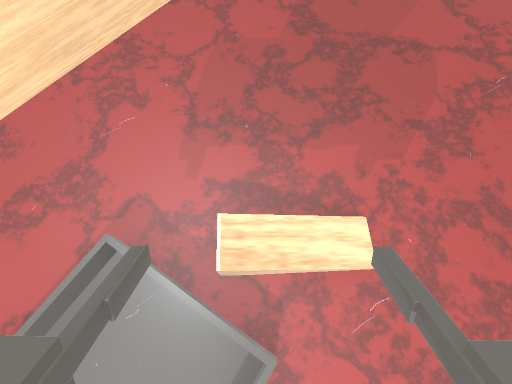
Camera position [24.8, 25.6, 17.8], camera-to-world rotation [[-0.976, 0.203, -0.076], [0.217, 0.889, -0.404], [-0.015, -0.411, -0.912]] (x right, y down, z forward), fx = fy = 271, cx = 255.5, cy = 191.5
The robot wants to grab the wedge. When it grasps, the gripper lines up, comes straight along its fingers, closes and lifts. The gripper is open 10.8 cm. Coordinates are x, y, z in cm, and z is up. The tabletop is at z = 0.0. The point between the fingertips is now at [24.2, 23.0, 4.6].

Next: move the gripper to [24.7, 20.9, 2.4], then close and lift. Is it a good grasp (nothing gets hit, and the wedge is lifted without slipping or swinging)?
No.

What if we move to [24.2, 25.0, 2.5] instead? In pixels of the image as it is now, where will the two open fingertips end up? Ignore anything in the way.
[166, 297] and [371, 299]

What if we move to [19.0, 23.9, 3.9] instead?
[259, 250] and [472, 251]
